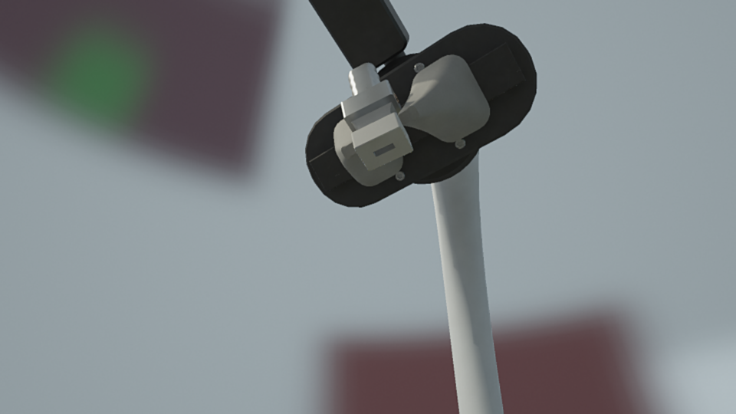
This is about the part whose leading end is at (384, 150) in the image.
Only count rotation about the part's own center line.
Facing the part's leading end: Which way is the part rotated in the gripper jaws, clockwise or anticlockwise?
clockwise
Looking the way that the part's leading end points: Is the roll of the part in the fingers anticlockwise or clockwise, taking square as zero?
anticlockwise
